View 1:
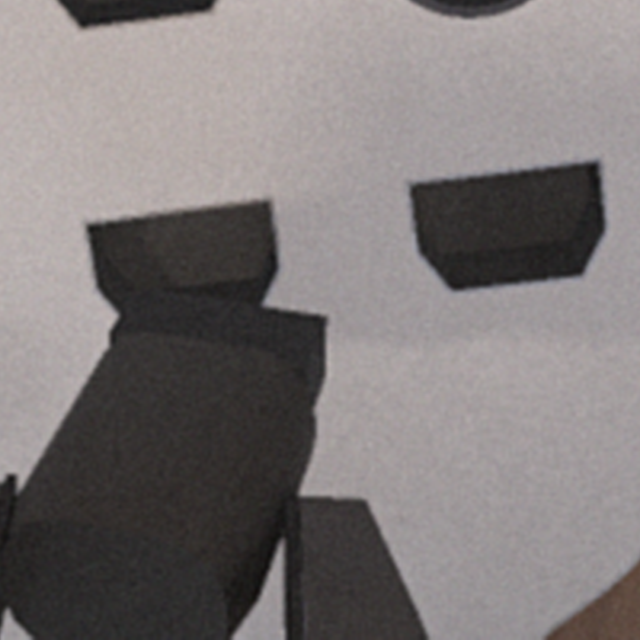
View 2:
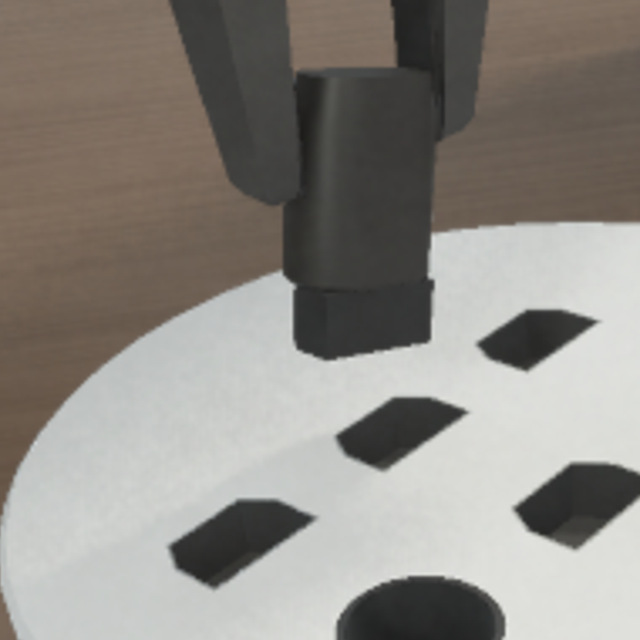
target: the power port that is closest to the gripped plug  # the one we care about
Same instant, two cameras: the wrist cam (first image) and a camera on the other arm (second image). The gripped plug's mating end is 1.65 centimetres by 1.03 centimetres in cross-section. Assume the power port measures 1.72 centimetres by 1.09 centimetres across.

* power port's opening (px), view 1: [186, 267]
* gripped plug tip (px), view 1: [230, 352]
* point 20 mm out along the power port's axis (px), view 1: [176, 368]
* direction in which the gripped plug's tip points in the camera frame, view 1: [0.30, -0.29, 0.91]
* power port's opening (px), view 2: [396, 428]
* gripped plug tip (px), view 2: [354, 343]
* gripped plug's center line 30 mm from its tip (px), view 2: [363, 92]
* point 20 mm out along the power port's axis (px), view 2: [383, 290]
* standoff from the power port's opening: 14.0 mm
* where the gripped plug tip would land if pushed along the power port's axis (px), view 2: [363, 437]
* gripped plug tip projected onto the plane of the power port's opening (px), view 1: [233, 283]

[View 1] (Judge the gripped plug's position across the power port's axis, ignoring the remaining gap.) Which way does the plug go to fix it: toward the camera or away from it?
Toward the camera, 1.2 mm.

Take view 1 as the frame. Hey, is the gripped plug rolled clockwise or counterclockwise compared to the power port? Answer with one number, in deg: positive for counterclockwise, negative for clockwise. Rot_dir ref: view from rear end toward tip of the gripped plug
-10

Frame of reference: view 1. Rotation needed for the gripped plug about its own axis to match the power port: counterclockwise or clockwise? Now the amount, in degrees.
counterclockwise, 10 degrees

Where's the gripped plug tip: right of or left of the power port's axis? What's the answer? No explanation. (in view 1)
right

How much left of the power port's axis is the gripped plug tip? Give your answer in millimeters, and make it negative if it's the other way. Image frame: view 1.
-4.4

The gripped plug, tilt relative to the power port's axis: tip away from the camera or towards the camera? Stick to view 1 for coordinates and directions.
towards

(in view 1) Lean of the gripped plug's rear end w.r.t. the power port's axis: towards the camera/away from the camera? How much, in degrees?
away, 6 degrees

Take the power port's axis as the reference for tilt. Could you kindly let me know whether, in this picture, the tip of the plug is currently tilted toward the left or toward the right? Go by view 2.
The tip is tilted toward the left.
